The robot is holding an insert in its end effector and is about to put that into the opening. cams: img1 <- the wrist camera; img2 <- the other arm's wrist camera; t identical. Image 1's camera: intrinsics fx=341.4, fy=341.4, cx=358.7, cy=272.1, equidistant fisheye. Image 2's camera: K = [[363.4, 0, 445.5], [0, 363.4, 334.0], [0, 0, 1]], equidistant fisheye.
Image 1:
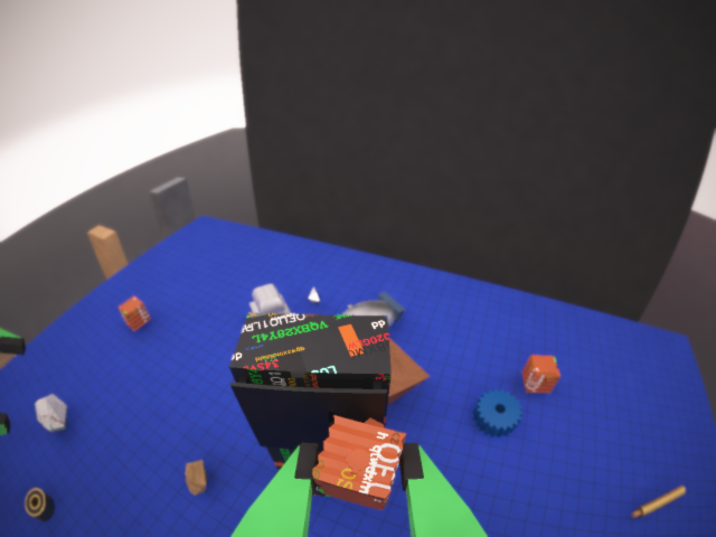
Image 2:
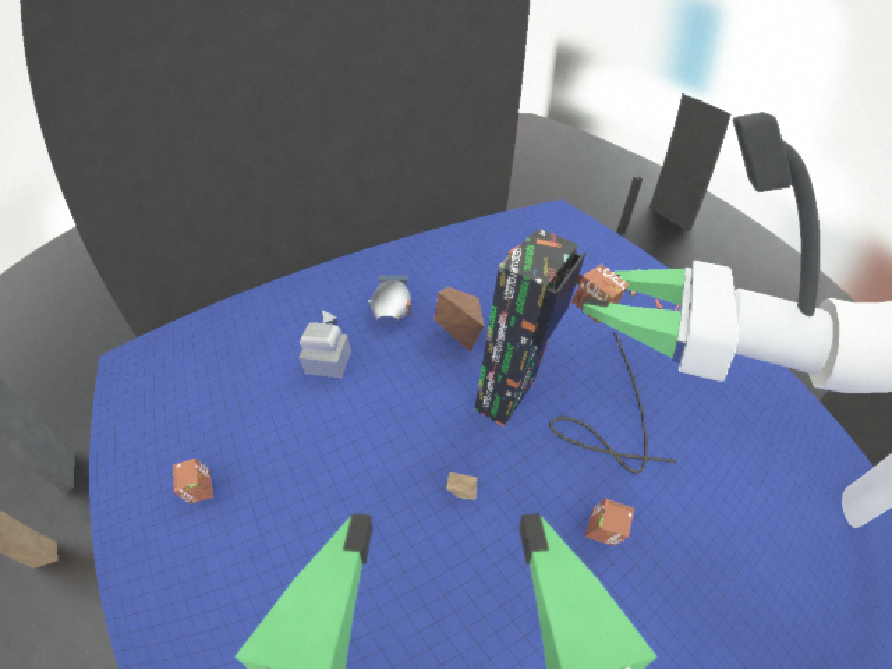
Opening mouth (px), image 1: (337, 418)
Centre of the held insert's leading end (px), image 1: (374, 422)
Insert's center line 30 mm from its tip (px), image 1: (353, 486)
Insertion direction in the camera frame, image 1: [0.01, -0.58, 0.81]
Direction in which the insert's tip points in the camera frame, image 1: [0.29, -0.62, 0.73]
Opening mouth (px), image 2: (571, 285)
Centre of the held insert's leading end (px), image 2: (579, 277)
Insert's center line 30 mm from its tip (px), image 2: (609, 300)
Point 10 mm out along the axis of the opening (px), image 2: (584, 291)
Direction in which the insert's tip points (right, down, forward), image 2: [-0.63, -0.62, 0.47]
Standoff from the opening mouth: 1 mm
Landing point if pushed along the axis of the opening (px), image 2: (577, 276)
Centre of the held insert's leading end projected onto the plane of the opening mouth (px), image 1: (374, 420)
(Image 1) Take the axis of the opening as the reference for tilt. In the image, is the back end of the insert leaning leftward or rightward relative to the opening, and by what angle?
Leftward, 16°
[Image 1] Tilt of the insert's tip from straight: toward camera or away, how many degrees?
Toward, 5°
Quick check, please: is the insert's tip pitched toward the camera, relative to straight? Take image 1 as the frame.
Yes
